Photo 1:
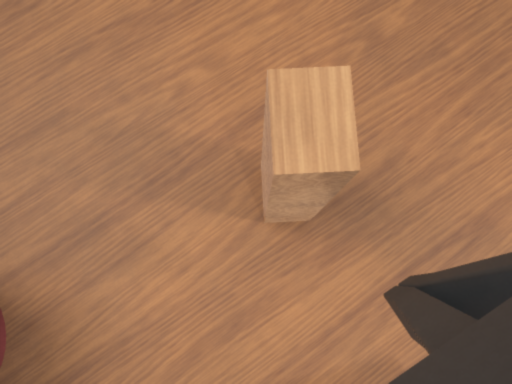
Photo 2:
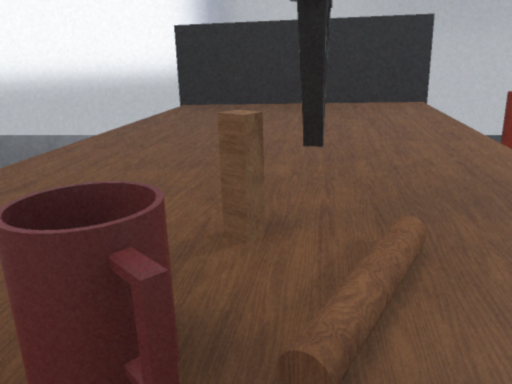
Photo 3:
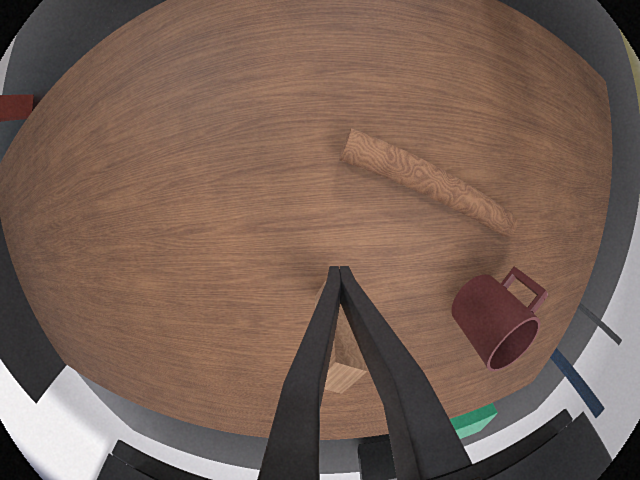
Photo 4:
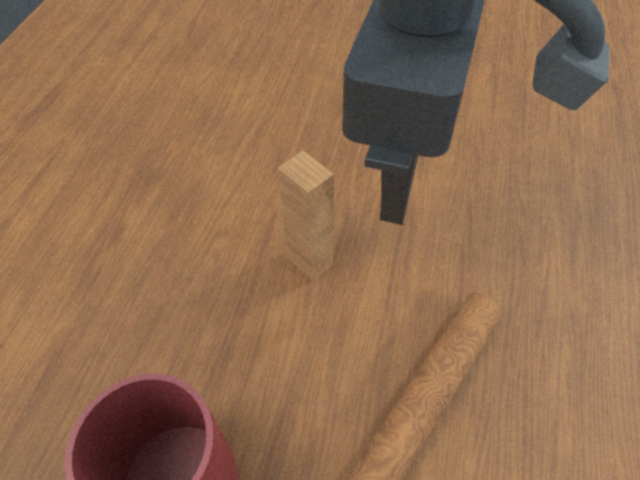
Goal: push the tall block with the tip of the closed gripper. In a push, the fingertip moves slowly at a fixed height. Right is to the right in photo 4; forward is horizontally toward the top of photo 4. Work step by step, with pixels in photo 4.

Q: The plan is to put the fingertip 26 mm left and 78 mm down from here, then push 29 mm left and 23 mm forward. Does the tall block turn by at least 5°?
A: Center of mass: (308, 221)
Path: (351, 274) to (316, 251)
Looking along the push, its line passes 8 mm right of the center of mass.
Pushing on the right turns it counterclockwise.
Answer: Yes
